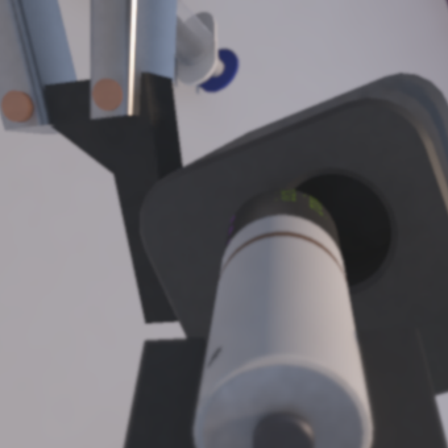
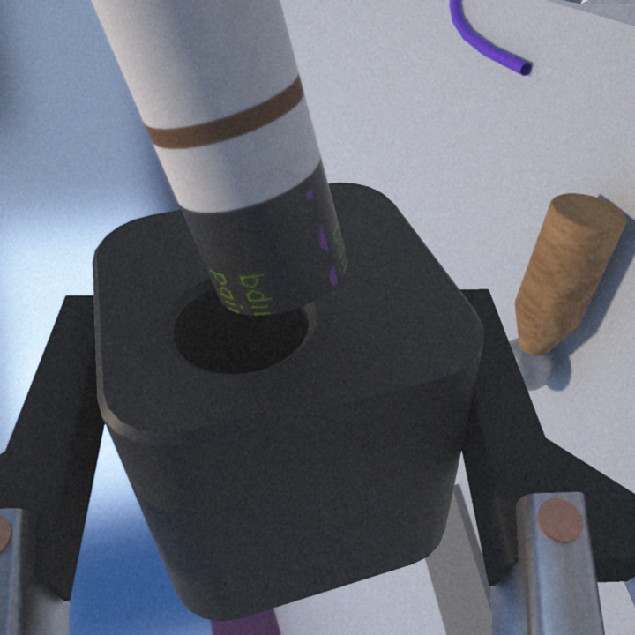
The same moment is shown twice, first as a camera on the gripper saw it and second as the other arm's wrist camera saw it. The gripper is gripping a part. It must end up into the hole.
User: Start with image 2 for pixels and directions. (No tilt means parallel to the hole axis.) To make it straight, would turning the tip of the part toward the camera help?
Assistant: No

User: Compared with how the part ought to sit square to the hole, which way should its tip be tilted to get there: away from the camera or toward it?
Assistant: Away from the camera

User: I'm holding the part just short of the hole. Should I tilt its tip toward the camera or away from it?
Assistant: Away from the camera.

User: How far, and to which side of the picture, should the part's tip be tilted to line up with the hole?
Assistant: 12° to the left

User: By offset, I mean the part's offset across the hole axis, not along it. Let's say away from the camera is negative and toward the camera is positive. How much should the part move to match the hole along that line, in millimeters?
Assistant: -1.4 mm

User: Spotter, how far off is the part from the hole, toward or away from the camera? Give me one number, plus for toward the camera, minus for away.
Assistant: +1.4 mm

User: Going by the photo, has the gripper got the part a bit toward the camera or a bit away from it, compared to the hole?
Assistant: A bit toward the camera, 1.4 mm.

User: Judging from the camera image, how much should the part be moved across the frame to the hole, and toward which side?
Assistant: 5.2 mm toward the left

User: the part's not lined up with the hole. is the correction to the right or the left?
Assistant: to the left
